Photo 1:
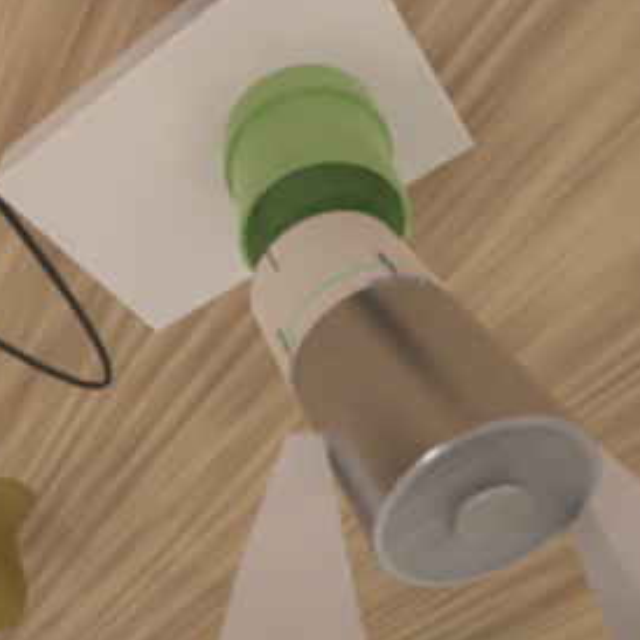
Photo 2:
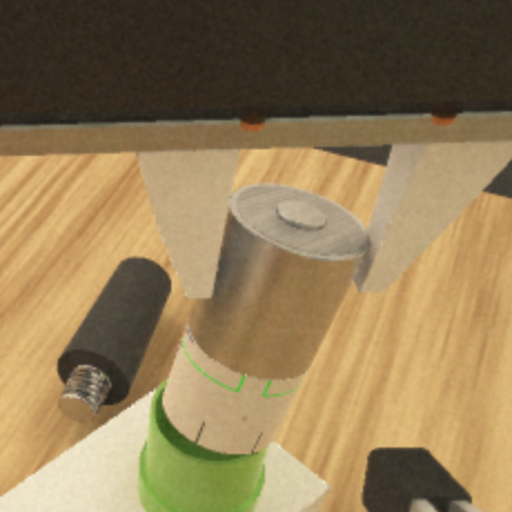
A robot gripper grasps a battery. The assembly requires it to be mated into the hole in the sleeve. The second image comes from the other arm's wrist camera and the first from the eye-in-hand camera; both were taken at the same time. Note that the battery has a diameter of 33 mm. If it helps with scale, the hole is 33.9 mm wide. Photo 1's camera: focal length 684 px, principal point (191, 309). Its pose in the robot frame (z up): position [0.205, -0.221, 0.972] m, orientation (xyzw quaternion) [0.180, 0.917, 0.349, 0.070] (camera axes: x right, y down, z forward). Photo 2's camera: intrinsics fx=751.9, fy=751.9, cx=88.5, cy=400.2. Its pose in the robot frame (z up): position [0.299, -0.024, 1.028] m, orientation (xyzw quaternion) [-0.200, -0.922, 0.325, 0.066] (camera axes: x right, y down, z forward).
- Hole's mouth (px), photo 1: (324, 232)
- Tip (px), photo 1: (327, 283)
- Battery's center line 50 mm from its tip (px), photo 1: (447, 453)
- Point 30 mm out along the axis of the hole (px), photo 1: (347, 330)
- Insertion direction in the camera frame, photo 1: [0.00, -0.66, 0.75]
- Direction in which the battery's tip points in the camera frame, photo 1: [-0.19, -0.54, 0.82]
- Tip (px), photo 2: (219, 412)
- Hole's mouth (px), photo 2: (212, 413)
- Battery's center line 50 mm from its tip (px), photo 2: (283, 259)
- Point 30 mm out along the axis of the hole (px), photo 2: (225, 343)
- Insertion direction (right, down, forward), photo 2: [0.01, 0.63, 0.78]
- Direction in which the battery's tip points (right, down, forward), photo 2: [-0.18, 0.73, 0.66]
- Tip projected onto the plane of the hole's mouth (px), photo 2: (215, 431)
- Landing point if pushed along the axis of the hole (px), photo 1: (321, 257)
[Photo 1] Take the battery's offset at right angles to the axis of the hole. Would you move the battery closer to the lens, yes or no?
Yes
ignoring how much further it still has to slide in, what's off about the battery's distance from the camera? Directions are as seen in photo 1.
it's too far
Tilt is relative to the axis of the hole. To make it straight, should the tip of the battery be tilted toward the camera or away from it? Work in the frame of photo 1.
The tip should be tilted 5° toward the camera.
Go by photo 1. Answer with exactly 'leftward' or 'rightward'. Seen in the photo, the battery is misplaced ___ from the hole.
leftward
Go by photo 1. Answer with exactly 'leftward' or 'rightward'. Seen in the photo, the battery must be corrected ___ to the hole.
rightward
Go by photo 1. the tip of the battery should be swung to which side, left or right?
right
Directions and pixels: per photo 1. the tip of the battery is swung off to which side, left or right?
left
